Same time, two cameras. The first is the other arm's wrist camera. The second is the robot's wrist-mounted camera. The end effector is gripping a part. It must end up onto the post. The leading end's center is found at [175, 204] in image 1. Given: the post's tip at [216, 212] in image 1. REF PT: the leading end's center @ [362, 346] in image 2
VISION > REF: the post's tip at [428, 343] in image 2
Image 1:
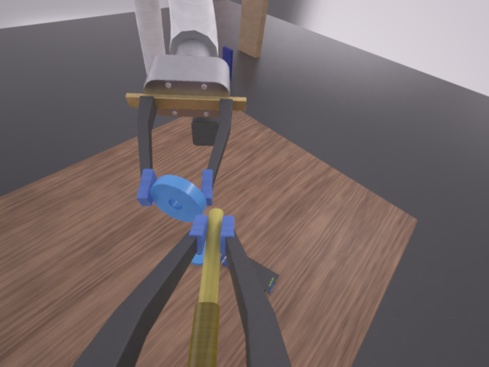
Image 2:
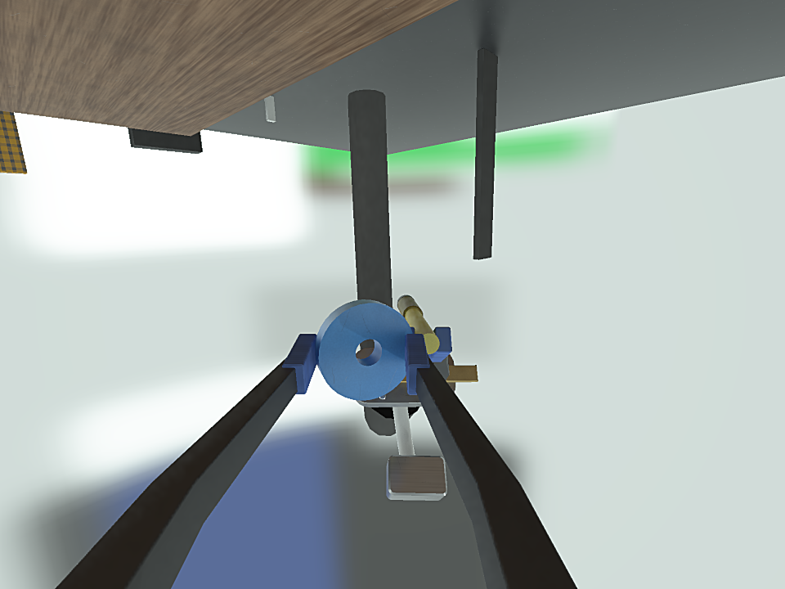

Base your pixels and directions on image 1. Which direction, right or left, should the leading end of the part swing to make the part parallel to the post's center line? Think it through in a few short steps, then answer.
Leading end at [175, 204]
10 mm back along its center line: [181, 195]
If it were straight, that would be at [178, 194]
The difference has a component of 4.1 px right
At about 1.33 px/mm, that's 4.1 / 1.33 = 3.1 mm
Its rear end leans asin(3.1 / 10) = 18° that way, so its leading end points left
Final answer: Right
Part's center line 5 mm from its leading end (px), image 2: [365, 349]
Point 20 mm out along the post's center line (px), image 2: [436, 357]
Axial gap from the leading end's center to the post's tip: 6.7 mm
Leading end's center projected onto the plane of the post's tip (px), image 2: [362, 342]
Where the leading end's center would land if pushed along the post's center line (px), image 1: [173, 211]
